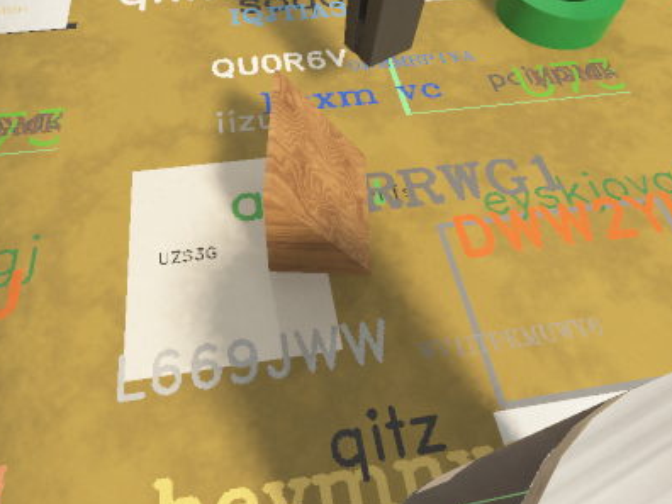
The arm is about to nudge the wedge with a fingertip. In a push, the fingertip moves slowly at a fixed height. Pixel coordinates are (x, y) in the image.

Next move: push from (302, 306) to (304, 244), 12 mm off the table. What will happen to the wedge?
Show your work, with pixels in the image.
In the image, it goes mostly up.
The center of mass is at (307, 186). Projected to the push's height, it's at (307, 194).
The push's line passes through the center of mass.
Pushing up, through the center of mass, slides it with almost no turn.
Answer: It slides along with almost no turn.
